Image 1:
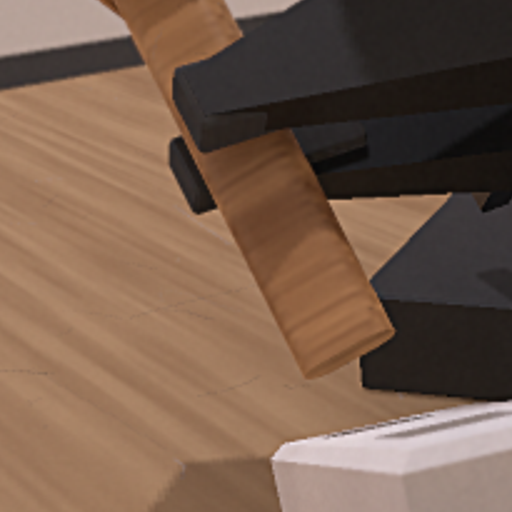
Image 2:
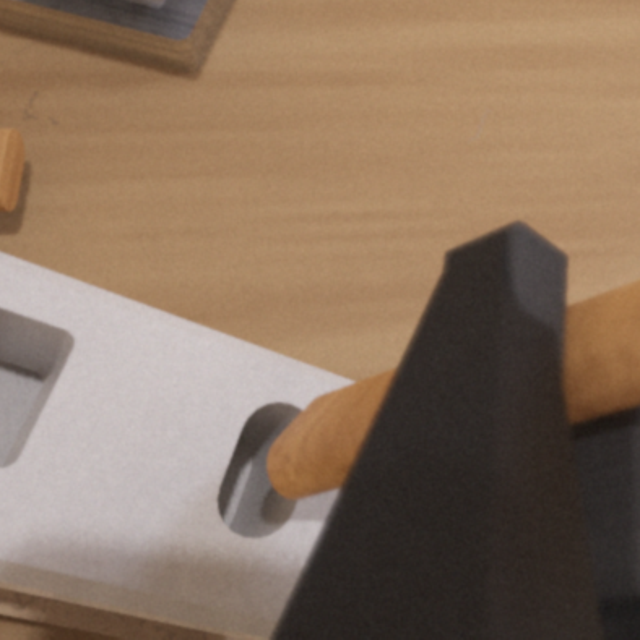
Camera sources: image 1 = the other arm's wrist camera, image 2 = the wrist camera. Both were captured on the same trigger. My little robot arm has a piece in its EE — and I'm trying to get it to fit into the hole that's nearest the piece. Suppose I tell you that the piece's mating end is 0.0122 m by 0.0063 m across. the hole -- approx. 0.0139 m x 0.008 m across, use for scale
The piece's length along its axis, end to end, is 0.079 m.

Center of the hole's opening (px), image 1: (380, 425)
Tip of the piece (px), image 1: (349, 354)
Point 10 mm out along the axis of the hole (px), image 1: (362, 342)
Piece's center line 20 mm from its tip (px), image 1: (275, 208)
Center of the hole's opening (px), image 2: (268, 468)
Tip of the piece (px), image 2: (312, 444)
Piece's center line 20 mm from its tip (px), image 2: (465, 395)
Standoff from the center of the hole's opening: 0.0089 m
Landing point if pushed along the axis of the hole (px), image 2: (282, 455)
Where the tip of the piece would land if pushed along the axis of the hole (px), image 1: (365, 428)
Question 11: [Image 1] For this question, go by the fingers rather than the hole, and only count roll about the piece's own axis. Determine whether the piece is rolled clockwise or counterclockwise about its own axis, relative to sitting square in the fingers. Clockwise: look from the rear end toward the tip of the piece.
Clockwise
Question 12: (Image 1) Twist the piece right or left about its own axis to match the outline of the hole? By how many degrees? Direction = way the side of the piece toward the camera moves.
28.3° right
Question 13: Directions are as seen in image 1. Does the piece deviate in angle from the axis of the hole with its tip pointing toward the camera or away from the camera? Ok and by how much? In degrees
13.7° toward
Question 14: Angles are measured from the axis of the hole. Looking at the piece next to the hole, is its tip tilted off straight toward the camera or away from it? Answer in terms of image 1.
Its tip is tilted off toward the camera.
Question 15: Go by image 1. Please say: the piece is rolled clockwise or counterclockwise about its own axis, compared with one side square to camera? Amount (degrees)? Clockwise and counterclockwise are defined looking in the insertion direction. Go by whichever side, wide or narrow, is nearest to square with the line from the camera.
13.1° clockwise
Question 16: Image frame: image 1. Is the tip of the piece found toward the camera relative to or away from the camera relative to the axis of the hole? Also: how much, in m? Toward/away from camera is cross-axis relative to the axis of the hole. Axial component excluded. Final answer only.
0.0005 m away
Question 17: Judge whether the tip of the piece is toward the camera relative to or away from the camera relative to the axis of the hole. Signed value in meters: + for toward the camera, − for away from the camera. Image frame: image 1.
-0.0005
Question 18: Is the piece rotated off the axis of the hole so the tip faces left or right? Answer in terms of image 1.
Right
